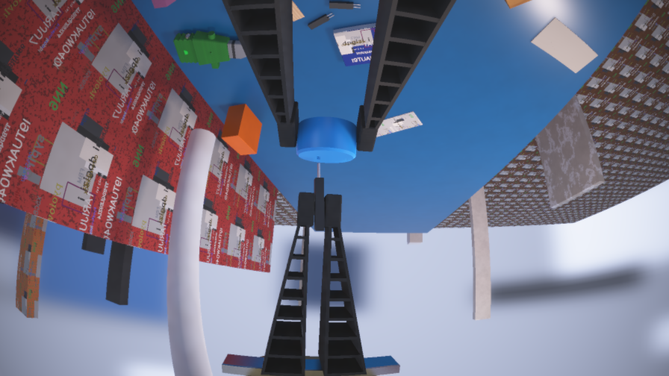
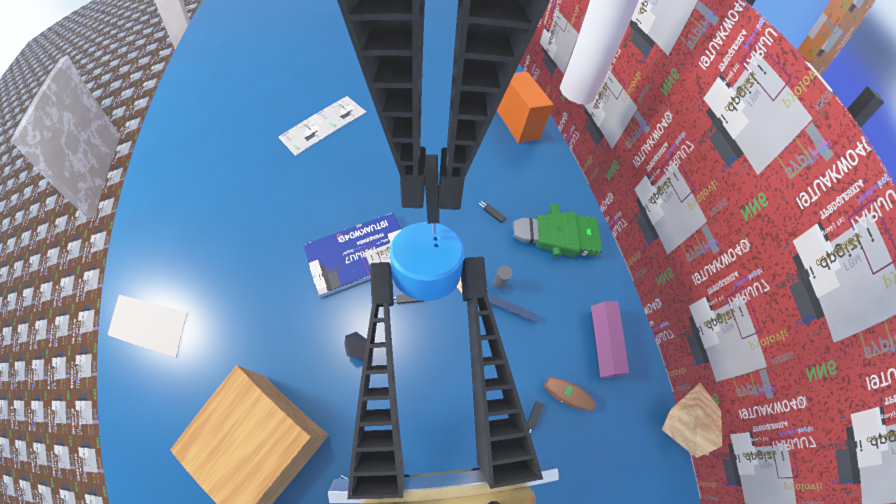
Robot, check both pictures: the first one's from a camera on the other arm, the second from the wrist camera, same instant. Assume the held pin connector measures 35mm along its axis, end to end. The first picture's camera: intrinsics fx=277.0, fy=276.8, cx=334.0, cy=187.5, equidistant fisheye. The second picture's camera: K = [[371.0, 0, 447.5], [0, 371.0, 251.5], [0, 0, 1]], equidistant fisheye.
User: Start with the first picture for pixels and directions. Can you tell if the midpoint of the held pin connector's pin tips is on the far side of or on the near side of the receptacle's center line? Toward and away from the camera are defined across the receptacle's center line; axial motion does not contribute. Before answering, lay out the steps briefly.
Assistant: The first picture: tip at (318, 163), receptacle at (318, 158)
The second picture: tip at (434, 230), receptacle at (436, 241)
Let g be the gap along the axis, d the offset away from the first picture's camera, and s the offset to the right in the first picture
s ≈ 0.5 mm
In the first picture it looks 3.0 mm out along the axis: 0.98 g + 0.22 d = 3.0
In the second picture it looks 4.6 mm out along the axis: 0.65 g + 0.76 d - 0.08 s = 4.6
Solving: g = 2.1 mm, d = 4.3 mm
So: Far side

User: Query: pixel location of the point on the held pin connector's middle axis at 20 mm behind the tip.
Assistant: (319, 201)

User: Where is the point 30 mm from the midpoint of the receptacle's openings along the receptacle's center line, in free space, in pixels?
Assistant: (314, 216)

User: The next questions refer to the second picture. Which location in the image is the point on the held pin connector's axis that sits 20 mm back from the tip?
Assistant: (432, 193)

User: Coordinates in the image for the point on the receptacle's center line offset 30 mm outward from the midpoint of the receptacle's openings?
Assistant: (439, 185)

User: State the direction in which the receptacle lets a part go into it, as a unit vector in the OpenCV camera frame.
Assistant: [-0.05, 0.62, 0.78]

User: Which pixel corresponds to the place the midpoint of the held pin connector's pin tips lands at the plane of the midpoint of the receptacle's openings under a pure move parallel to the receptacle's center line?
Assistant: (434, 233)

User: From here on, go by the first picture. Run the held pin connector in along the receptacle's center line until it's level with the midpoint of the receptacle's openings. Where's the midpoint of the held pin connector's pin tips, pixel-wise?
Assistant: (318, 159)
